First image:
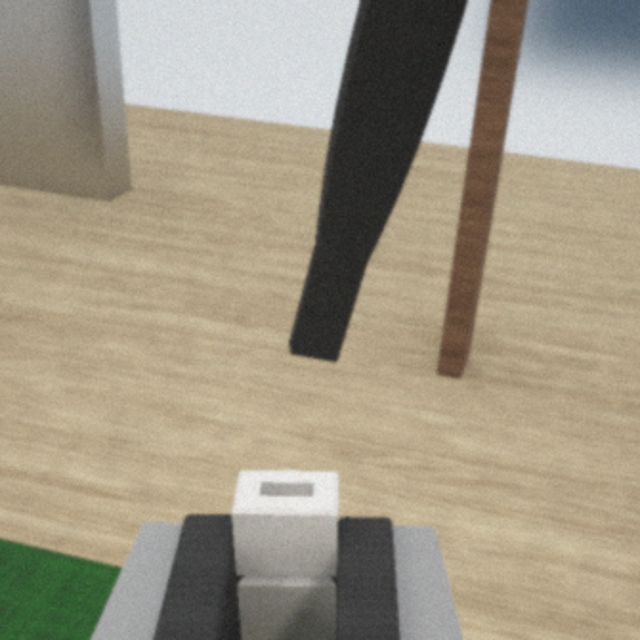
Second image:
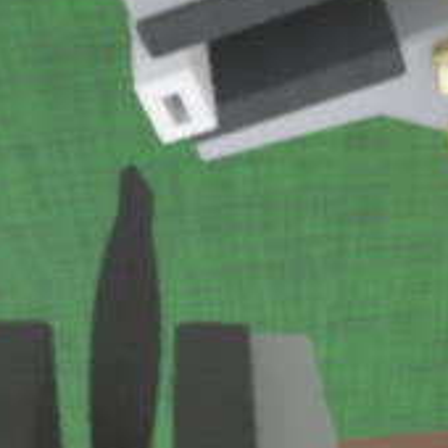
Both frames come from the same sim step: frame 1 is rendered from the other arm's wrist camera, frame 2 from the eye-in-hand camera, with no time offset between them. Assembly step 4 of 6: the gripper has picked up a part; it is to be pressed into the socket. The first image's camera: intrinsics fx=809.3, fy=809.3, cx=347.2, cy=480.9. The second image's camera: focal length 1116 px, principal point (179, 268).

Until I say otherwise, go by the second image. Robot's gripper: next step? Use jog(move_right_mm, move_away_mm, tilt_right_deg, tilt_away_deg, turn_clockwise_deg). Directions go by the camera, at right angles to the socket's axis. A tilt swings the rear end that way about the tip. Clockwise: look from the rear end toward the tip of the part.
jog(5.2, 0.8, 4, 14, 9)
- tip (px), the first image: (312, 354)
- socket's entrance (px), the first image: (287, 489)
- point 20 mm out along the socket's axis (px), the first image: (281, 290)
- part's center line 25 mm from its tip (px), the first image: (394, 65)
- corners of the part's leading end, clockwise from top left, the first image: (287, 345), (334, 354), (337, 363), (289, 354)
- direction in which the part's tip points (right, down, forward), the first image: [-0.27, 0.78, 0.56]
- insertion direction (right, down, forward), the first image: [-0.02, 0.82, 0.57]
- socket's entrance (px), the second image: (176, 109)
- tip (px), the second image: (138, 180)
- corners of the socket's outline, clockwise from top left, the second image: (159, 97), (178, 91), (193, 121), (174, 127)
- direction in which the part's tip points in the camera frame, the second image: [0.01, -0.59, 0.80]
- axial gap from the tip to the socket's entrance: 12.1 mm
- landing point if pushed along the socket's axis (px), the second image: (133, 107)
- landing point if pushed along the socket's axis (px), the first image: (313, 462)
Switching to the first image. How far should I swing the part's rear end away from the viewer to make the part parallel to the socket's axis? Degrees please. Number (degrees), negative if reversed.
2
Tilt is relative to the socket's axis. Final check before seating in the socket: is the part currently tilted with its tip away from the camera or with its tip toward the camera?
It is tilted with its tip 2° away from the camera.
